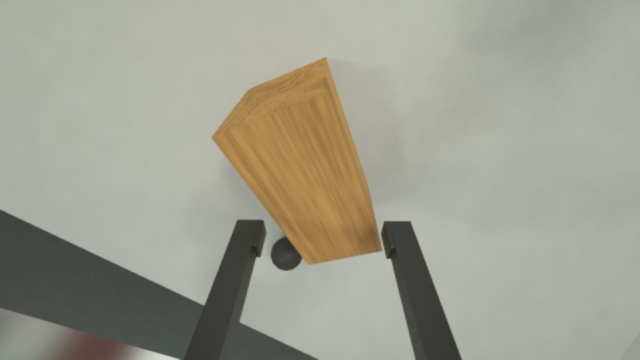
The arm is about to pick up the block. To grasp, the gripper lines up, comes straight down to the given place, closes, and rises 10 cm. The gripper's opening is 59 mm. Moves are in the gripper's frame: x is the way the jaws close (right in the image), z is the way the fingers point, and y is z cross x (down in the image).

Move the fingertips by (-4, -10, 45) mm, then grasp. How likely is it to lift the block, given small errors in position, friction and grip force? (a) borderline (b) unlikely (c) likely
a

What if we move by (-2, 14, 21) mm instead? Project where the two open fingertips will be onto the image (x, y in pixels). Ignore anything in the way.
(272, 213) and (368, 214)

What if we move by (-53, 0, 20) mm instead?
(180, 197) and (281, 198)
